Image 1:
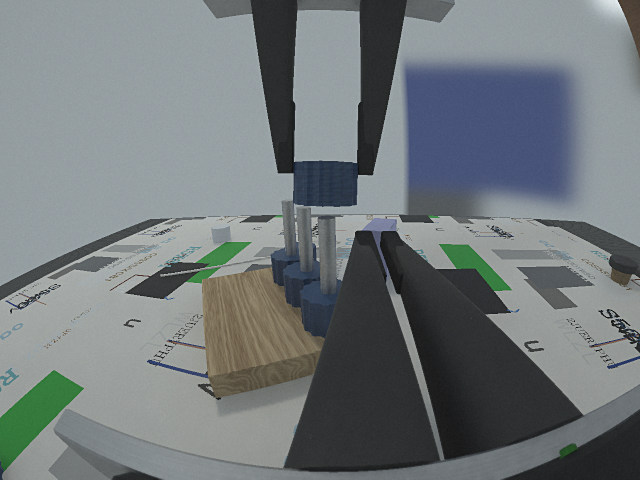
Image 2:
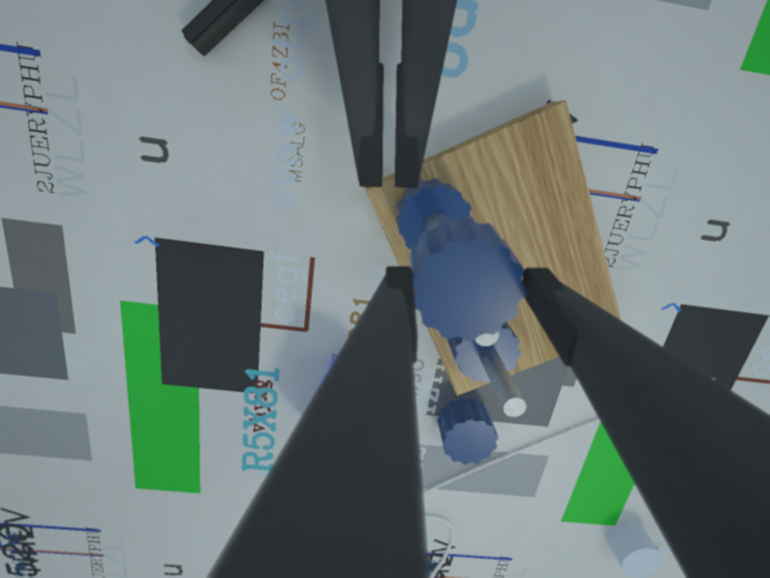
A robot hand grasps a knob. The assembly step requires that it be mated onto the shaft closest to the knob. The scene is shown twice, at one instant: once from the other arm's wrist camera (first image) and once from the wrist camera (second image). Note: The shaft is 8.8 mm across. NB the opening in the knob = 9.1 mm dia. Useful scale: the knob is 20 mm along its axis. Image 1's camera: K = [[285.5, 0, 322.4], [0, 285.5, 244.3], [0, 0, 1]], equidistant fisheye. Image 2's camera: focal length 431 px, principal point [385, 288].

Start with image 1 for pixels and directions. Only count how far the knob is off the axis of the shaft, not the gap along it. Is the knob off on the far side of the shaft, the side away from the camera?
Yes
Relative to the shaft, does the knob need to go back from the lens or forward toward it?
Forward toward the lens, 2.5 mm.
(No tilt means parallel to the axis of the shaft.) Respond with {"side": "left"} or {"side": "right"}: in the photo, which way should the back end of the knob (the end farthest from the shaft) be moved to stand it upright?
{"side": "left"}
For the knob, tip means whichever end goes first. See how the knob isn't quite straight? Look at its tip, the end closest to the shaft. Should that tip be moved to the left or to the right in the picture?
Right
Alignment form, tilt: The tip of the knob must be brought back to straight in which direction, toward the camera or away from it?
The tip must be brought back 4° away from the camera.
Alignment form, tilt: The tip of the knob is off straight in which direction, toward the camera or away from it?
The tip is off straight by 4° toward the camera.
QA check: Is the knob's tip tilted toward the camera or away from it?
The tip is tilted 4° toward the camera.
